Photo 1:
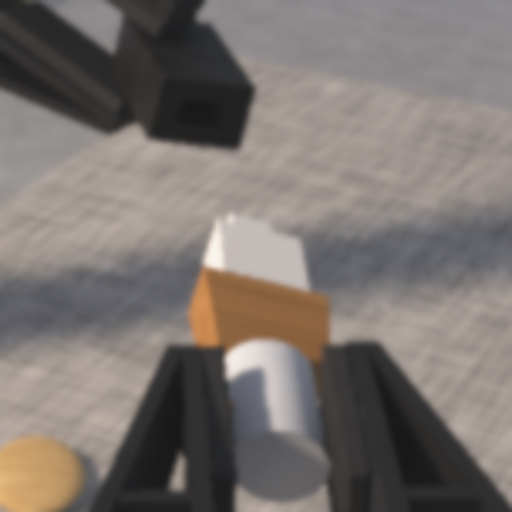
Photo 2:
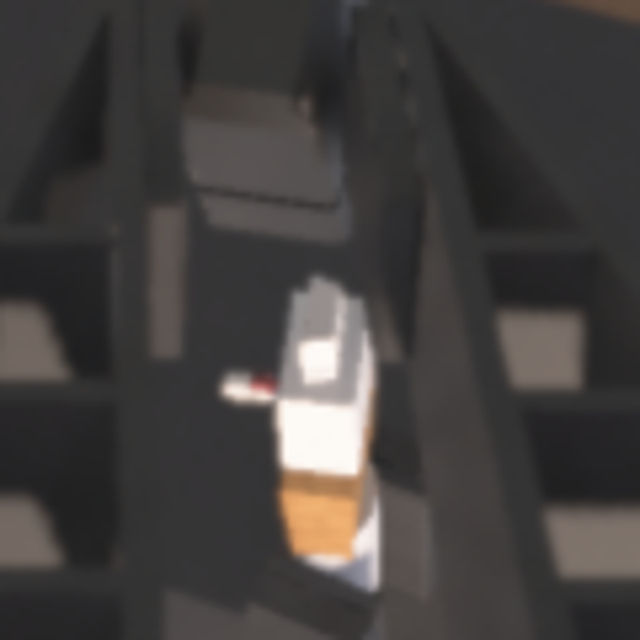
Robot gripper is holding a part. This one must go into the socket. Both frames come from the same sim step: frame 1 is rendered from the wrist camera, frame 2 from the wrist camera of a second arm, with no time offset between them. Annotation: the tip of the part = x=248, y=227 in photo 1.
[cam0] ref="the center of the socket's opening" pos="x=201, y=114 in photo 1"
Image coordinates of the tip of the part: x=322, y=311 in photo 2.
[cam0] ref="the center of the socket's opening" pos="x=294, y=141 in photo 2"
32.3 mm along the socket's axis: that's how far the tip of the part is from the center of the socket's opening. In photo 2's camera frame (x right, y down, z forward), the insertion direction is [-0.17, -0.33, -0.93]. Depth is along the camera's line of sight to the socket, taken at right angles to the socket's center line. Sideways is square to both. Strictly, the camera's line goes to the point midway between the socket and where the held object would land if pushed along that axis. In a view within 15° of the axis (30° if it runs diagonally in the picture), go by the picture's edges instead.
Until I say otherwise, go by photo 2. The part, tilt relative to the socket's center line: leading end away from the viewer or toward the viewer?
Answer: Away
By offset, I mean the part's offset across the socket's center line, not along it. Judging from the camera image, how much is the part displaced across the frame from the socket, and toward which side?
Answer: 1.4 mm toward the left
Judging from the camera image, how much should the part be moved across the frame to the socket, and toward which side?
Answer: 1.4 mm toward the right
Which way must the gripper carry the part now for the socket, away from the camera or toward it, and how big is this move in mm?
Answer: Away from the camera, 2.4 mm.
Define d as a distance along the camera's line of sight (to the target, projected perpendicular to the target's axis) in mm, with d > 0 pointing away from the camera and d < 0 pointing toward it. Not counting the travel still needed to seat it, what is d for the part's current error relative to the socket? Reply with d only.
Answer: -2.4
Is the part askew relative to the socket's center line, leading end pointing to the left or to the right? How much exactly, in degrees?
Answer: 6° right
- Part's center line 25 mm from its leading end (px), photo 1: x=262, y=333
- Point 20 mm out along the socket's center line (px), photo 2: x=318, y=229
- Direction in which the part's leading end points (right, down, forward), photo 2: [-0.12, -0.52, -0.85]
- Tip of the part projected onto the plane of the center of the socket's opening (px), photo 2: x=283, y=182
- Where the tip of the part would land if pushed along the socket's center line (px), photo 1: x=180, y=112
